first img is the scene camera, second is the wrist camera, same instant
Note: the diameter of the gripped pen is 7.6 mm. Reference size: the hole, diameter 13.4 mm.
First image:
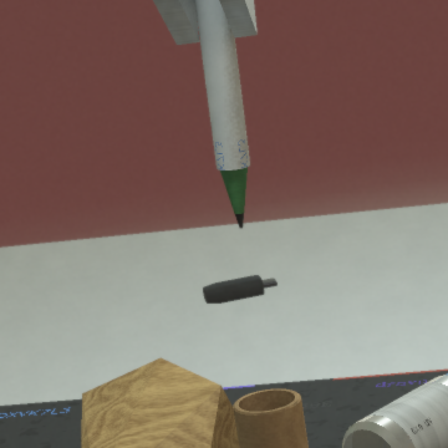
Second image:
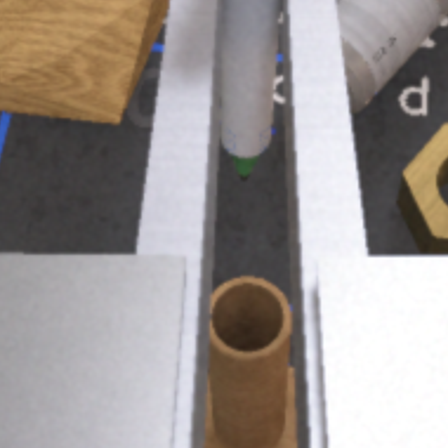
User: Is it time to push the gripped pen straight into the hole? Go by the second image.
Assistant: No. Move the gripped pen 7 mm to the near side. Then guide it straight in.
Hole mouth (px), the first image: x=266, y=400
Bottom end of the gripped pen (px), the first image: x=241, y=228
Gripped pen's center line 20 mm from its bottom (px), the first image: x=230, y=141
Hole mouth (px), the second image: x=247, y=317
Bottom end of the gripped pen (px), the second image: x=243, y=179
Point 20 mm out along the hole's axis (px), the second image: x=246, y=272
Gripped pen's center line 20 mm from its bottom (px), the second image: x=246, y=115
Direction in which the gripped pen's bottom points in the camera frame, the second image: [-0.02, 0.58, 0.81]
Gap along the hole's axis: 40 mm
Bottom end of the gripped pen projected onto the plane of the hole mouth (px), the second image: x=245, y=281
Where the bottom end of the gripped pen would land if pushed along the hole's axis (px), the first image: x=266, y=390
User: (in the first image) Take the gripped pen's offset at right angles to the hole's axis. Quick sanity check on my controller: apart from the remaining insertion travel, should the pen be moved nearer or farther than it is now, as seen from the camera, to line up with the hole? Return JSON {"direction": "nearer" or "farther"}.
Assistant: {"direction": "nearer"}
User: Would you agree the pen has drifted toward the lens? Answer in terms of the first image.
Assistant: No
